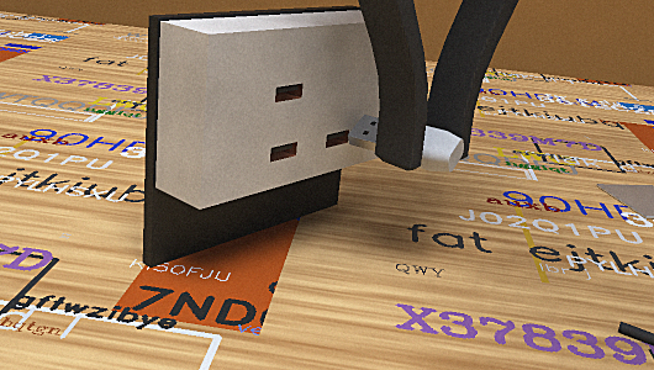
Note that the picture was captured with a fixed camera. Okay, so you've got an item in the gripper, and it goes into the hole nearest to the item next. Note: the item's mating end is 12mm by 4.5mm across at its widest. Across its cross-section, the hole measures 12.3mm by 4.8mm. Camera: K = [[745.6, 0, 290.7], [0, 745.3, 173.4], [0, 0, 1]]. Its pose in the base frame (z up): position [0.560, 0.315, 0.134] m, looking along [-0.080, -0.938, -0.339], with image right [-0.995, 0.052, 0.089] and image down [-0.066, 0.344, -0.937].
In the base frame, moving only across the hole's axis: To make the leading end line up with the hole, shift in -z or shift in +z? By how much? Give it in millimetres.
-z, 2.8 mm
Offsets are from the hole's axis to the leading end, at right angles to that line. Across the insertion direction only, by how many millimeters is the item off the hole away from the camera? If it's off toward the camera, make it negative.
+6.3 mm
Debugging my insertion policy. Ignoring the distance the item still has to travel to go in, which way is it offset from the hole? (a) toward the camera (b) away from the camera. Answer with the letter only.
b
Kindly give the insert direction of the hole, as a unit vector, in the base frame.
[0.69, -0.72, 0.00]
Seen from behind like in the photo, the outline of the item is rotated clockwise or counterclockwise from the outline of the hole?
counterclockwise
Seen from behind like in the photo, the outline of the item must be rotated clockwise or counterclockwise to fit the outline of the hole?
clockwise
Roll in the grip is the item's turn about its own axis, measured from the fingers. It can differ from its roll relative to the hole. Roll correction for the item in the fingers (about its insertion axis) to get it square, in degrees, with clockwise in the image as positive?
29°
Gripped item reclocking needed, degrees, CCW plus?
-29°
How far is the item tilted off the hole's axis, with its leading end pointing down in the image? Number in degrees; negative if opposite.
3
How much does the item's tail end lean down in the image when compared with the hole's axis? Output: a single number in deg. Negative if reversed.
-3
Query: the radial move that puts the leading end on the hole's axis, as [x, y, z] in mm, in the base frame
[5.6, 5.3, -2.8]
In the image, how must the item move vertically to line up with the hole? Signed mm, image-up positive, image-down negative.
-5.3 mm
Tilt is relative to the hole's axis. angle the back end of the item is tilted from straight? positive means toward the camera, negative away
-8°
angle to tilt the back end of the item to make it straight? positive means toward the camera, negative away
+8°
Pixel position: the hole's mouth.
(337, 138)
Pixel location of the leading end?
(356, 129)
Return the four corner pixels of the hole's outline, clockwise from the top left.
(326, 134), (349, 129), (348, 142), (325, 148)
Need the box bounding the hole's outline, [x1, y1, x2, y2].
[325, 129, 349, 148]
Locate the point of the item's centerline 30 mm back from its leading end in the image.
(434, 149)
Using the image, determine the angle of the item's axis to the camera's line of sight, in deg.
63 degrees
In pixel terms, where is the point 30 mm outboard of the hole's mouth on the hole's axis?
(408, 163)
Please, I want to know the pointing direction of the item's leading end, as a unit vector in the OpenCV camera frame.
[-0.82, -0.26, 0.52]
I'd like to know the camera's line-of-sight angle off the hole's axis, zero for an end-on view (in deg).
54 degrees
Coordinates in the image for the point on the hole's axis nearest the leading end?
(341, 140)
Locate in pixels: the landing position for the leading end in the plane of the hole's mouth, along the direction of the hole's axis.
(352, 127)
